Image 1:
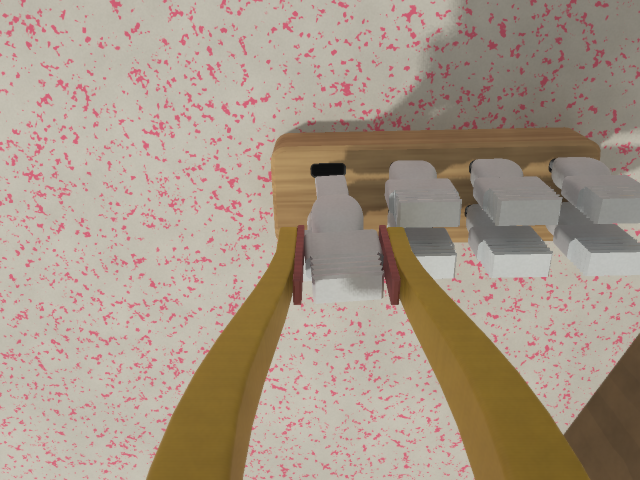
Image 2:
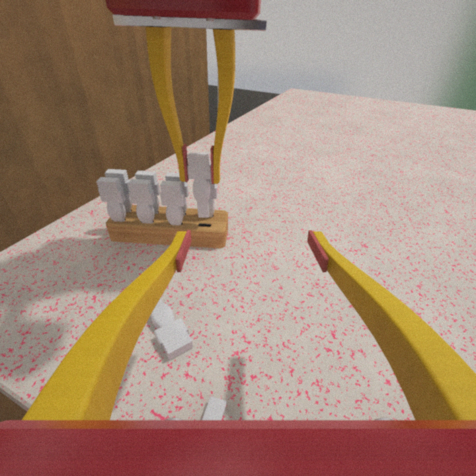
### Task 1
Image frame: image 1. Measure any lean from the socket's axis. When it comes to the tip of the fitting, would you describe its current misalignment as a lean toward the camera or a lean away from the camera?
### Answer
Toward
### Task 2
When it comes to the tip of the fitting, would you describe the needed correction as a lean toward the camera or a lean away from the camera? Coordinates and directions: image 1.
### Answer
Away
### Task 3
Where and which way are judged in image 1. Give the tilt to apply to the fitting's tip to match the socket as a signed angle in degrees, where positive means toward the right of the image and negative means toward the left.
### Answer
+3°
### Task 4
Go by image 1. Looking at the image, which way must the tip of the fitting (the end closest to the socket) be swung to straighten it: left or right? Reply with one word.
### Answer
right
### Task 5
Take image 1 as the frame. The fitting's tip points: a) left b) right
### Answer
a
